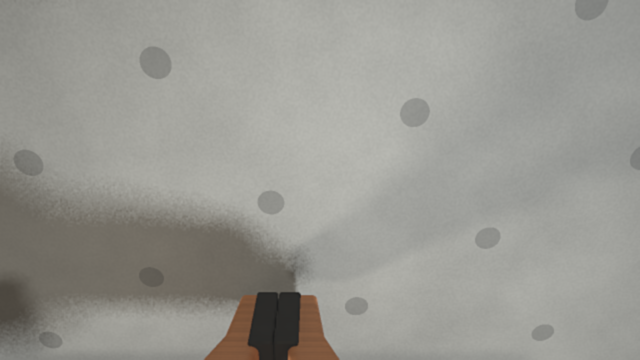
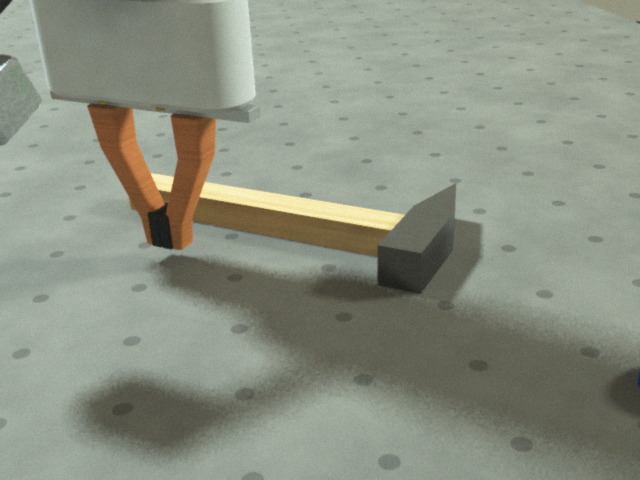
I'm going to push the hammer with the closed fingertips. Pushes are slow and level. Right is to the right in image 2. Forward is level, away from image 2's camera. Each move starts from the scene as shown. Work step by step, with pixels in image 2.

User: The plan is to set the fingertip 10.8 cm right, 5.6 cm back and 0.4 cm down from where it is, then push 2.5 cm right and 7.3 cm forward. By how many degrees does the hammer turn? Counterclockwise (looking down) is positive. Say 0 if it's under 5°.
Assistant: Center of mass: (402, 235)
Path: (374, 293) to (411, 225)
The line of the push goes through the center of mass.
That leaves almost no lever to turn it.
Answer: 0

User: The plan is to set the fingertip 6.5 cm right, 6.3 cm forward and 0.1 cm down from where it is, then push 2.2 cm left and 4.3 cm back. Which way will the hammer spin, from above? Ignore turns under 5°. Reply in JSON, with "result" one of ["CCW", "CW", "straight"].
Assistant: Center of mass: (402, 235)
Path: (292, 192) to (251, 223)
Looking along the push, its line passes 8.5 cm right of the center of mass.
Pushing on the right turns it counterclockwise.
Answer: {"result": "CCW"}

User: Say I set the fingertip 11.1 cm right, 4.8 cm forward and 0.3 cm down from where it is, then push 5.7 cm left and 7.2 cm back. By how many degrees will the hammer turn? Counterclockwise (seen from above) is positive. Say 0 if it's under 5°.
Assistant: Center of mass: (402, 235)
Path: (368, 203) to (266, 264)
Looking along the push, its line passes 4.4 cm right of the center of mass.
Pushing on the right turns it counterclockwise.
Answer: 54

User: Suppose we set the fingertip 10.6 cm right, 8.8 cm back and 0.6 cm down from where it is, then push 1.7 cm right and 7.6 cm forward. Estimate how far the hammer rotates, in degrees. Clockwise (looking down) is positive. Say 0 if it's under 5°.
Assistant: Center of mass: (402, 235)
Path: (373, 333) to (397, 253)
Looking along the push, its line passes 0.2 cm left of the center of mass.
That leaves almost no lever to turn it.
Answer: 0
